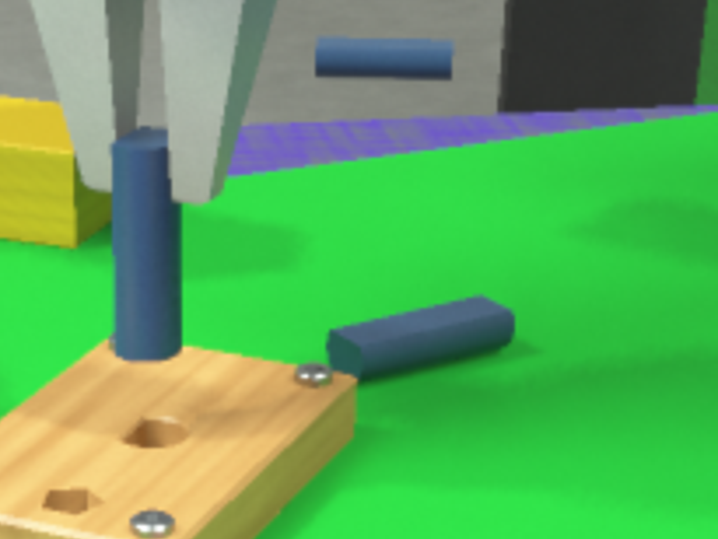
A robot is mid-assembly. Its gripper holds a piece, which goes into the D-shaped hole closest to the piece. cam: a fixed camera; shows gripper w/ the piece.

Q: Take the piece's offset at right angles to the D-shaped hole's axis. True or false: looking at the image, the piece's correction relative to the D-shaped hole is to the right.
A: True
